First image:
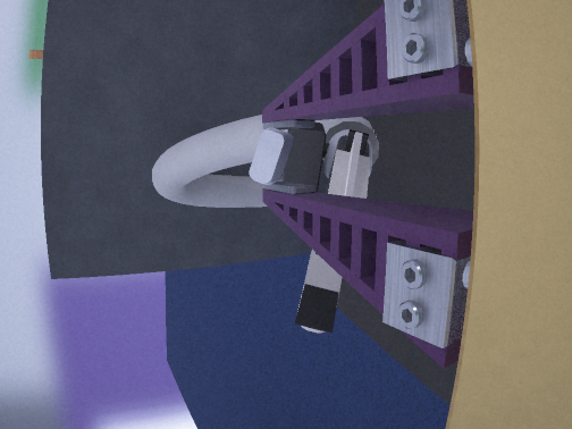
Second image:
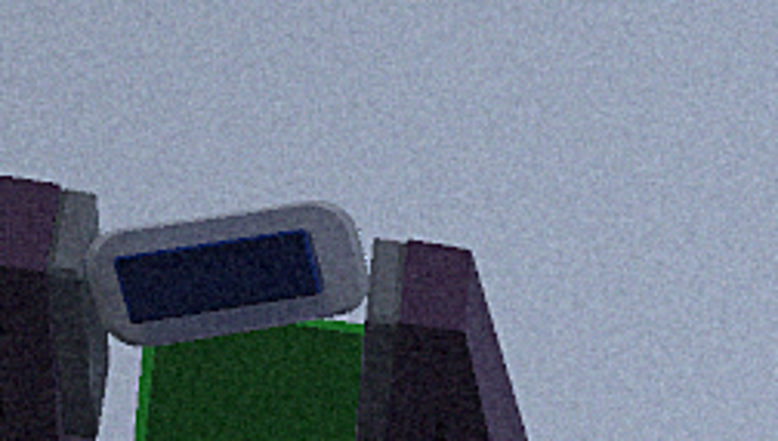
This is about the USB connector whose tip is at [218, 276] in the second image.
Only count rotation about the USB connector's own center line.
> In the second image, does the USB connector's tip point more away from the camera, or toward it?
Toward
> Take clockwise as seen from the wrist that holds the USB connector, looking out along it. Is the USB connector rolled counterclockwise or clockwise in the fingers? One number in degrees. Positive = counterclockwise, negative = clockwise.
-18.8
